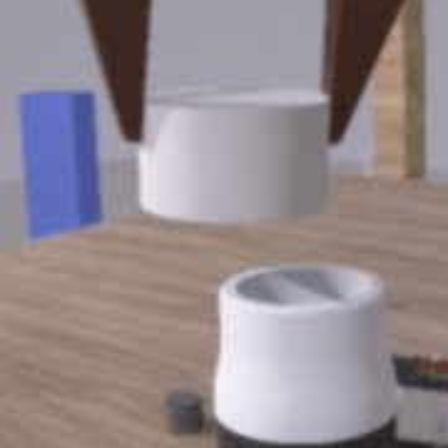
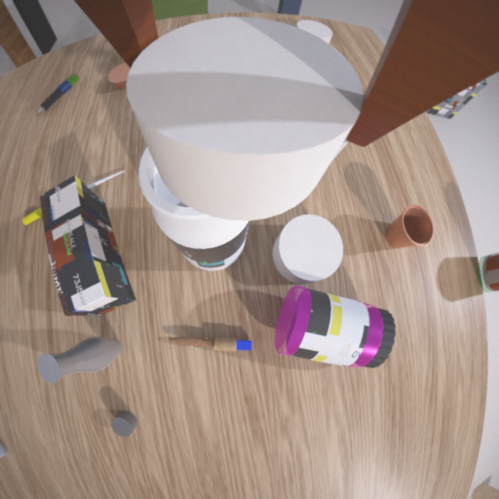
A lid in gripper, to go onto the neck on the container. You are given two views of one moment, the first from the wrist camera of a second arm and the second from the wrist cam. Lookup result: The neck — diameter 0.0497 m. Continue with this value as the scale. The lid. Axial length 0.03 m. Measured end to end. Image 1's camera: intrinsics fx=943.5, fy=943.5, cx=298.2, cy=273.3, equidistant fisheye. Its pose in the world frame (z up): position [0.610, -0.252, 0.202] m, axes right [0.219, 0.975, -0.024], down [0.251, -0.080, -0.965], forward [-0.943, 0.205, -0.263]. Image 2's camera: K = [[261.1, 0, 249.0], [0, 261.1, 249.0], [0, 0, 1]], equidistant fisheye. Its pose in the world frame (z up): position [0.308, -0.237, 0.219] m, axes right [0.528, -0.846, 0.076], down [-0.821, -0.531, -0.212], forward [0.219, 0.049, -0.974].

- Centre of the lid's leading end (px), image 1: (234, 200)
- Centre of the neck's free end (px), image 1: (303, 284)
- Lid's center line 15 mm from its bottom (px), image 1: (234, 148)
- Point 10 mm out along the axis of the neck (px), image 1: (302, 252)
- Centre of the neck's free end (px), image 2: (194, 162)
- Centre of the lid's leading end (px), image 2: (240, 141)
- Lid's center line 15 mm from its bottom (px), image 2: (243, 107)
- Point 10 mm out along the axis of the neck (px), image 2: (191, 148)
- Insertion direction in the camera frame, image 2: [-0.08, 0.21, 0.97]
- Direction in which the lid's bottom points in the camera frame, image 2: [-0.08, 0.26, 0.96]
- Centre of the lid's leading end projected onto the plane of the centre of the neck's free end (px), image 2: (237, 181)
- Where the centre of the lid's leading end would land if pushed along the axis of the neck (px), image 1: (238, 292)
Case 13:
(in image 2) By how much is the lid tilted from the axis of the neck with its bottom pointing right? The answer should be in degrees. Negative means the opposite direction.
0
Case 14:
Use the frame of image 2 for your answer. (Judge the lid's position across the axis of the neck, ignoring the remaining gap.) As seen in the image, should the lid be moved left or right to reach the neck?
Left
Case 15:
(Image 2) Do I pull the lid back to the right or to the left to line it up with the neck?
left
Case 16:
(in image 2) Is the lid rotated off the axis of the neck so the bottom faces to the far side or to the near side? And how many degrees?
3° to the near side
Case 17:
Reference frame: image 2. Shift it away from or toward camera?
Away
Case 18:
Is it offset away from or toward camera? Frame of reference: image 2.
Toward
